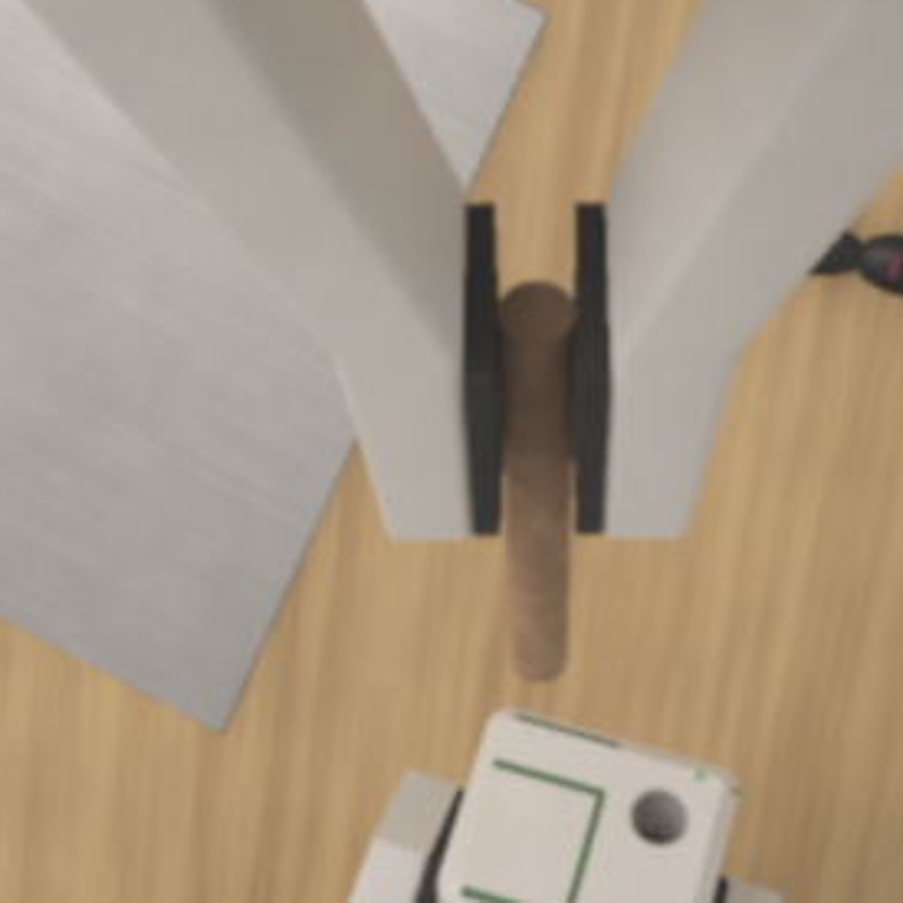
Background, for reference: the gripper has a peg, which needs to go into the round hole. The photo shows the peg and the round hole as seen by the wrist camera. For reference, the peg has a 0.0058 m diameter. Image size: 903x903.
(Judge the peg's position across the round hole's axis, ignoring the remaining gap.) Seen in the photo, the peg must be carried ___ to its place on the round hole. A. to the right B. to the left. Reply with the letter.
A
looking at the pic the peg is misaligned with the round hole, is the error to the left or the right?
to the left
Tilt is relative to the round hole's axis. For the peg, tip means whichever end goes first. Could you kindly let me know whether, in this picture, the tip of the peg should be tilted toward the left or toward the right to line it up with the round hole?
The tip should be tilted toward the left.
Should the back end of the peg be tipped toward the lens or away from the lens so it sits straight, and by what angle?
Toward the lens, 2.7°
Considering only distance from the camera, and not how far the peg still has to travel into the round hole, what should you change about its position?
Move it closer to the camera
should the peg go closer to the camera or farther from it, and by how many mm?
closer to the camera, 4 mm
